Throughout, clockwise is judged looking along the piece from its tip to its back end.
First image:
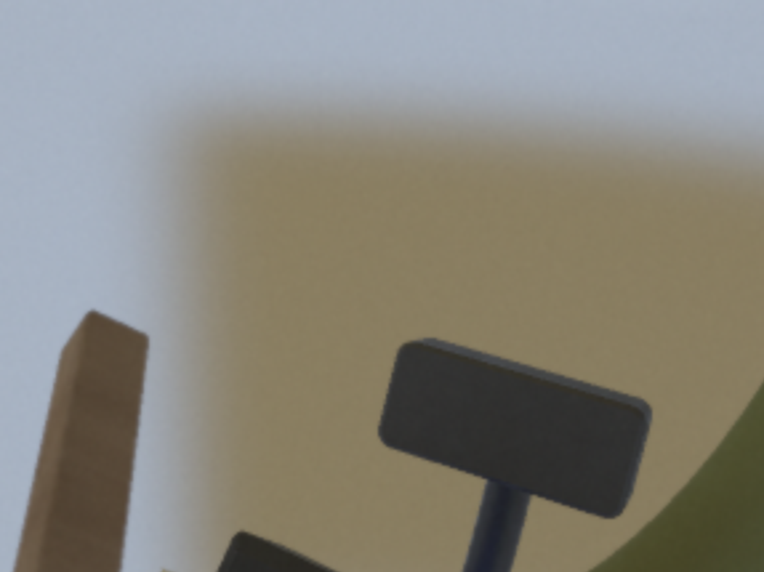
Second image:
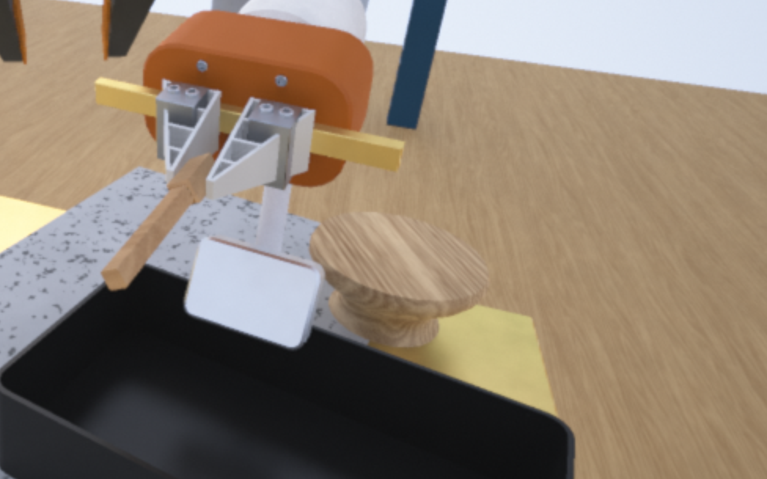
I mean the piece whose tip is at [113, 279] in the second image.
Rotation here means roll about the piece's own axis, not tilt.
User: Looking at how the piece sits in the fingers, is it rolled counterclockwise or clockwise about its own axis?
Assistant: counterclockwise
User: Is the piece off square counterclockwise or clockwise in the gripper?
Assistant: counterclockwise
